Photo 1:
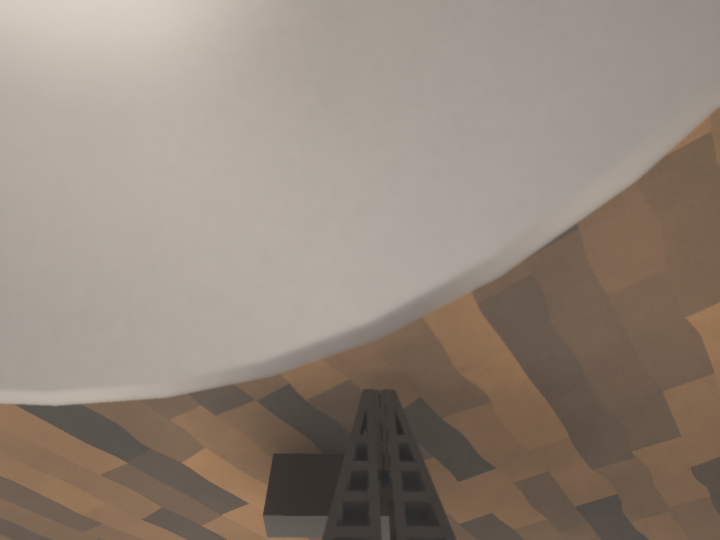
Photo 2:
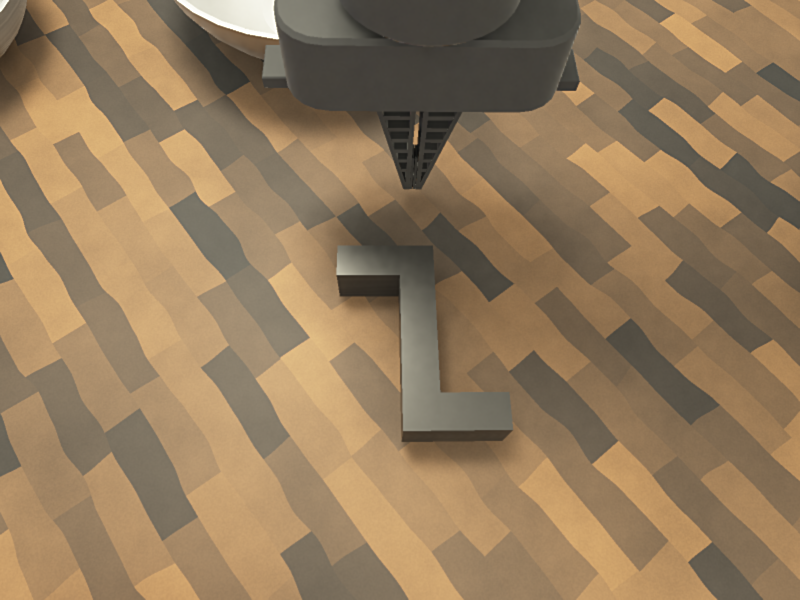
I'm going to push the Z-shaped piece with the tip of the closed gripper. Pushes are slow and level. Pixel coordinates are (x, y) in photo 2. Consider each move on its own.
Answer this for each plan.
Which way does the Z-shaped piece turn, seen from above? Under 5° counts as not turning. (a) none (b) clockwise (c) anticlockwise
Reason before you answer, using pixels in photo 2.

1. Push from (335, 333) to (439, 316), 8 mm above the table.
Center of mass: (417, 340)
Looking along the push, its line passes 12 mm left of the center of mass.
Pushing on the left turns it clockwise.
Answer: b

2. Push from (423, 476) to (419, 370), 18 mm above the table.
Center of mass: (417, 340)
The line of the push goes through the center of mass.
That leaves almost no lever to turn it.
Answer: a

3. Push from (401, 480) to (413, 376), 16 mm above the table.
Center of mass: (417, 340)
The line of the push goes through the center of mass.
That leaves almost no lever to turn it.
Answer: a
